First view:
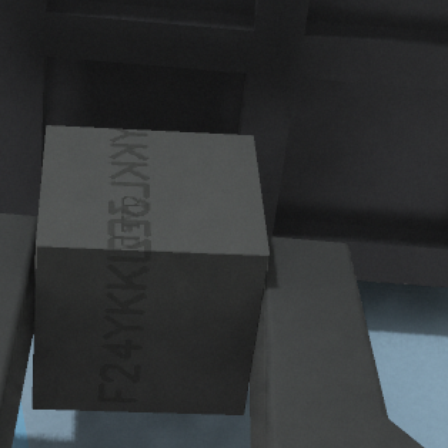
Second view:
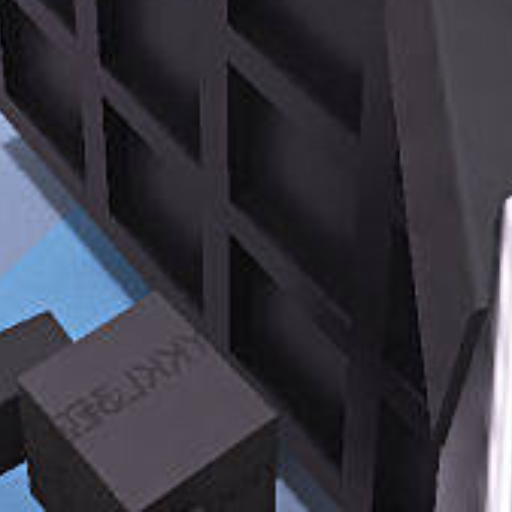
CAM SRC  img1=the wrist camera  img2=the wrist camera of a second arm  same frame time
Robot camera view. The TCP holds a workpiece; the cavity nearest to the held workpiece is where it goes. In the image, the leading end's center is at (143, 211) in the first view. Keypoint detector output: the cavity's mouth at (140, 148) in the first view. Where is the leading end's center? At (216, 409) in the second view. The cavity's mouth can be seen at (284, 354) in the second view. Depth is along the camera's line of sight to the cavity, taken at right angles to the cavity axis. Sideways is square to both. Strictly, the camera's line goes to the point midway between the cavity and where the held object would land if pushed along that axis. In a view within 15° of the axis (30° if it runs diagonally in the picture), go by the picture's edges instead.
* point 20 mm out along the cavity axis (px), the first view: (130, 255)
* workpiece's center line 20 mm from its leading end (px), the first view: (145, 333)
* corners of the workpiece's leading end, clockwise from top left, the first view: (46, 124), (253, 135), (231, 289), (42, 281)
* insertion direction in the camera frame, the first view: [0.01, -0.59, 0.81]
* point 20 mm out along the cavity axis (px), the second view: (148, 436)
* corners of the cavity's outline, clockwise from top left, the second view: (228, 230), (348, 359), (341, 480), (228, 350)
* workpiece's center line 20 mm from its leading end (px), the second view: (79, 502)
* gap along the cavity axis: 11 mm
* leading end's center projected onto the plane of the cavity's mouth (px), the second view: (289, 365)
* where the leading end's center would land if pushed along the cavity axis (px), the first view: (148, 155)
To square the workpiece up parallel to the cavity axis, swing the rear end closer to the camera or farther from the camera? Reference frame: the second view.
farther
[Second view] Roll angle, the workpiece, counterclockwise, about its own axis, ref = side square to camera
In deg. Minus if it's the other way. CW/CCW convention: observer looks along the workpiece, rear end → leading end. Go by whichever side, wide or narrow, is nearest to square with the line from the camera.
29.5
